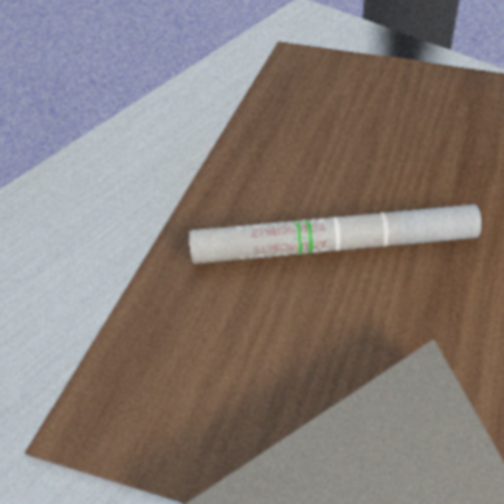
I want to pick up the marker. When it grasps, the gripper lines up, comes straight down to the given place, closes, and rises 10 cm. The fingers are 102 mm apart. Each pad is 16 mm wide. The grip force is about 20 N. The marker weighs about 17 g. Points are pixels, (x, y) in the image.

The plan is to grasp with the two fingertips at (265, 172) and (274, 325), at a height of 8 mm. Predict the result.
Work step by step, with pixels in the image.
Way in: clear.
The fingers overlap it by 8 mm from their tips.
Width at the pads: 15 mm
Once gripped, the pads press on it about 5° from head-on.
Weight: about 17 g
Center of mass: (336, 233), 33 mm horizontally from the middle of where it's gripped
The pads can hold that.
Answer: It's held firmly, and lifts cleanly.
